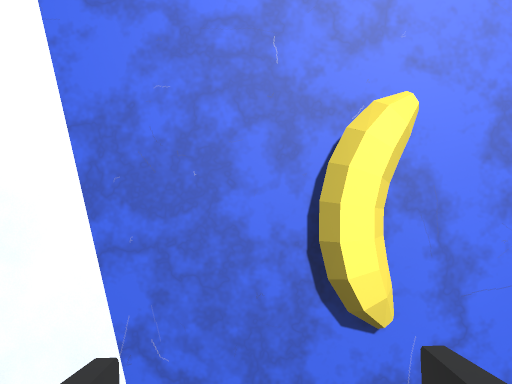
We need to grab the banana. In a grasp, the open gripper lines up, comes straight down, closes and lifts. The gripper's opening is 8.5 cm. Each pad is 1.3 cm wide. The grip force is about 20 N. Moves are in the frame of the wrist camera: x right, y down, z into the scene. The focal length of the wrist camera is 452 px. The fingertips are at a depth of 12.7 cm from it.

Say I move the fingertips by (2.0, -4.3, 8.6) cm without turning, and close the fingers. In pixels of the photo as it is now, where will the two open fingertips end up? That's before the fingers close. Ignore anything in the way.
(216, 212) and (396, 205)

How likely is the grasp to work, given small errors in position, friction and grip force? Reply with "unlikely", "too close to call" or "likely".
likely
